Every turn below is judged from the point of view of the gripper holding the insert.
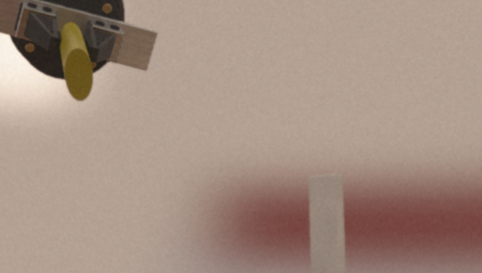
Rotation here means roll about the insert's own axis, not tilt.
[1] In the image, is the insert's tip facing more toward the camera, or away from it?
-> Toward

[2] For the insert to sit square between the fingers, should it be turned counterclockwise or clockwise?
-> Counterclockwise
